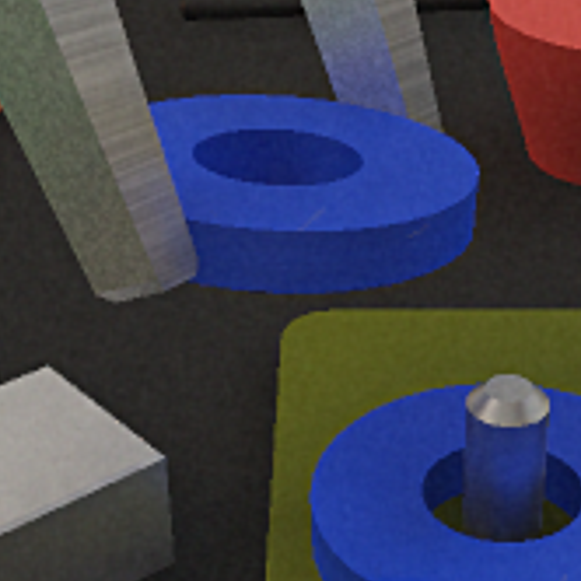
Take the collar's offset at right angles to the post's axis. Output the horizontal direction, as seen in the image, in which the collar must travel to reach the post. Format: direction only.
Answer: right

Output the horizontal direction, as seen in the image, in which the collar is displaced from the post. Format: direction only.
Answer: left

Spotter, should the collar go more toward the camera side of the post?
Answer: Yes

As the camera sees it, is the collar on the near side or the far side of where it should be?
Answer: the far side

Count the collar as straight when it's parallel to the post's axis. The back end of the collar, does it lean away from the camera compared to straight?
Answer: Yes

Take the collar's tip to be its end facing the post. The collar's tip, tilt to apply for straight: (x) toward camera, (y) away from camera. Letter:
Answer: y

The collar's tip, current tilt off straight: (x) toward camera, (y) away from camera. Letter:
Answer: x

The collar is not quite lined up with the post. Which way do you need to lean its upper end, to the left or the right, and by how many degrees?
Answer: To the left, 4°

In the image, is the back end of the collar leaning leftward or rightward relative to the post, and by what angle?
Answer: Rightward, 4°

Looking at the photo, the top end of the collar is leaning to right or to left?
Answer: right
